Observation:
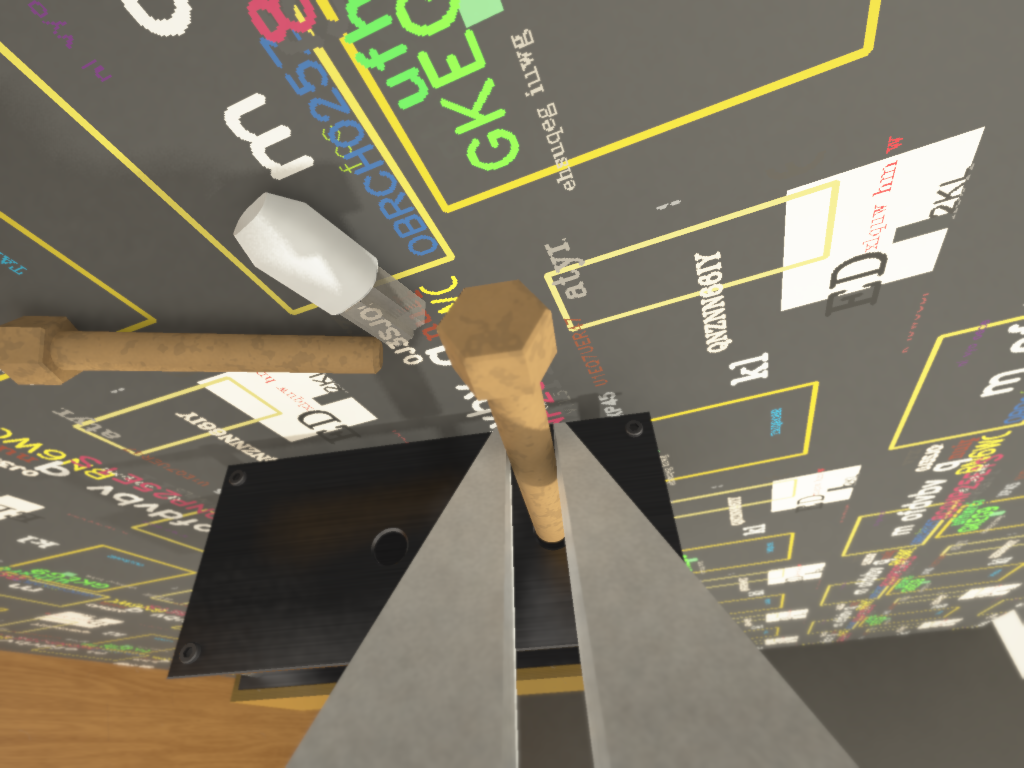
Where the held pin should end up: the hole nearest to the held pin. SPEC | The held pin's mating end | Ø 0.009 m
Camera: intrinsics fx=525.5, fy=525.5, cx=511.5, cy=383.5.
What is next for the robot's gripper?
It's lined up and straight, so push it straight in.

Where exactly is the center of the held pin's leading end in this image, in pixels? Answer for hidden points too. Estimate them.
x=552, y=526

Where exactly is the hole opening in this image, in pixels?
x=553, y=529

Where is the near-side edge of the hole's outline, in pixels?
x=558, y=547

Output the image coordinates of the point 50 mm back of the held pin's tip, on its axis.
x=524, y=430

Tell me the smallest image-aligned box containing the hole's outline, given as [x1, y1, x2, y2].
[535, 512, 571, 547]

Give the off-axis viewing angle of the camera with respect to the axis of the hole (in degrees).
20°

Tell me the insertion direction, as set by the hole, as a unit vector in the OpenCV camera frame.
[0.17, 0.56, 0.81]

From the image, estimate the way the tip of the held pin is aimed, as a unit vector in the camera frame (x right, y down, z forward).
[0.16, 0.57, 0.81]

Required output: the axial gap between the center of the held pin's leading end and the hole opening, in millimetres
2.1 mm

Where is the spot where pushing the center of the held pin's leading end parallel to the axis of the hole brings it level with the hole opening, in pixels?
x=553, y=529
